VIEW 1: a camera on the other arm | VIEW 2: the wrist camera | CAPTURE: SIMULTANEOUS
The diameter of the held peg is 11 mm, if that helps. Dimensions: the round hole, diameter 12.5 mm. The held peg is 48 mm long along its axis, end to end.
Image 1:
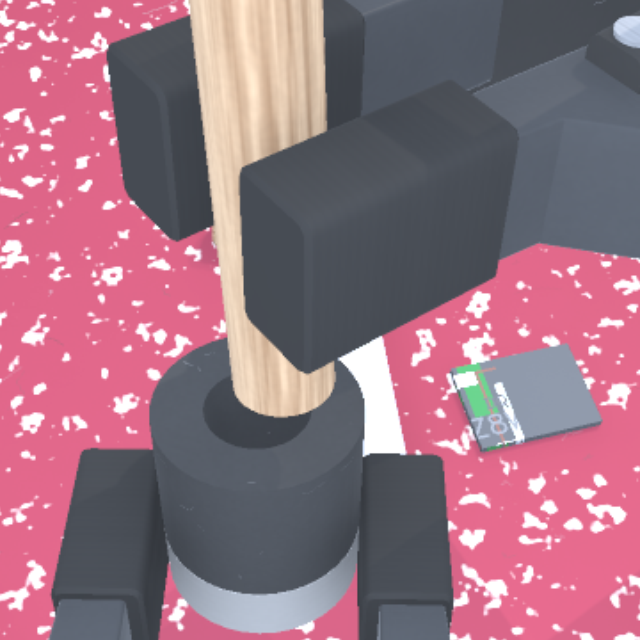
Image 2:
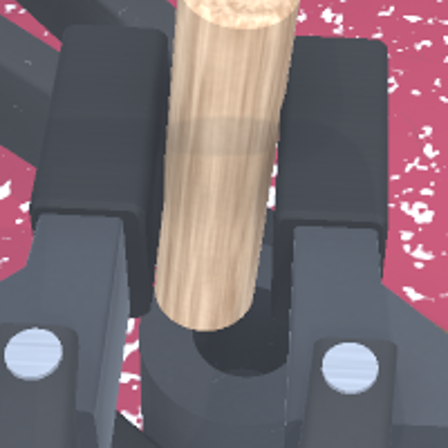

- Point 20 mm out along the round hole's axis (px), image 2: (252, 225)
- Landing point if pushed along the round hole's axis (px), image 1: (285, 432)
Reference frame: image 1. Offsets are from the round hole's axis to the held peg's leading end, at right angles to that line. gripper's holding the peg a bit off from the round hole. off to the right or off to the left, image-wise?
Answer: to the right
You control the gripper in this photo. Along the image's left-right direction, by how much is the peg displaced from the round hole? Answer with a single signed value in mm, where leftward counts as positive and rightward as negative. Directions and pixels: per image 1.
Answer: -3.0 mm
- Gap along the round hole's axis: 7.7 mm
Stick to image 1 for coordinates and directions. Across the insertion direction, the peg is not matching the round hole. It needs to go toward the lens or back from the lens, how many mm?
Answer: Back from the lens, 3.9 mm.
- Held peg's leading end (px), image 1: (284, 385)
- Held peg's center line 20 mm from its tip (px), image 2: (217, 179)
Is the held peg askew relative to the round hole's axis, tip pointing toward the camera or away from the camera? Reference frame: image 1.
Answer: Toward
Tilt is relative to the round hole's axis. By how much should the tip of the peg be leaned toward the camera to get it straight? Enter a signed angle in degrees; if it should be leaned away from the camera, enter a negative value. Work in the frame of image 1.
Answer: -2°
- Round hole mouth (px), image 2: (246, 330)
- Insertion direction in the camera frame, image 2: [-0.07, 0.68, 0.73]
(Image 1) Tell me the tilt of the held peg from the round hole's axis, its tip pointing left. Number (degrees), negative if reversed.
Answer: -2
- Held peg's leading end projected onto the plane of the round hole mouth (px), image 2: (203, 330)
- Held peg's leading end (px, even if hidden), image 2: (203, 292)
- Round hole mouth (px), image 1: (257, 408)
